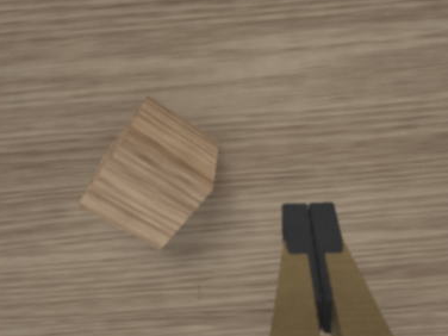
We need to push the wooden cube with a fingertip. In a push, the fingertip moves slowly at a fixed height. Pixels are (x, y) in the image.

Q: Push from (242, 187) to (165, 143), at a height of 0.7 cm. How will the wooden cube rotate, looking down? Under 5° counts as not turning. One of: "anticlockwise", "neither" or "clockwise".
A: anticlockwise
